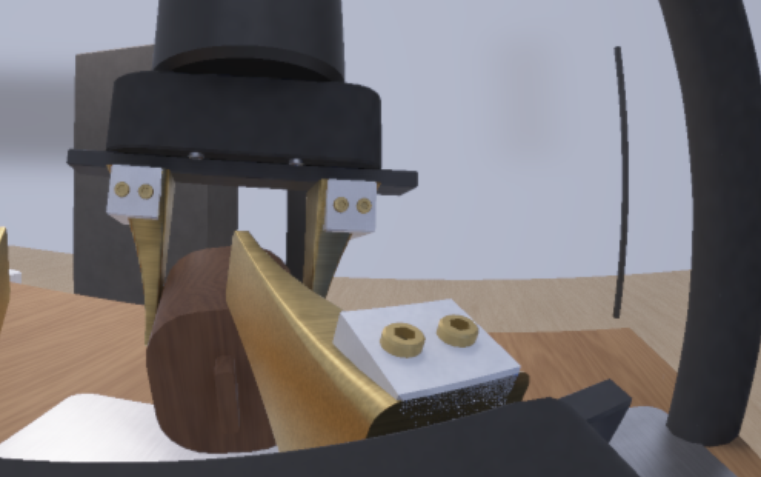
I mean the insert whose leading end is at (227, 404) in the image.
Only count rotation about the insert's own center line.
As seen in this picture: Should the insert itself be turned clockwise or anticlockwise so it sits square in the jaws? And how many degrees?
11° clockwise
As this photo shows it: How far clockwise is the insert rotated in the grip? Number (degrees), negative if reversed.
-11
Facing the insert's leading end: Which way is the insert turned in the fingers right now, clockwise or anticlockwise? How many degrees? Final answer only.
11° anticlockwise
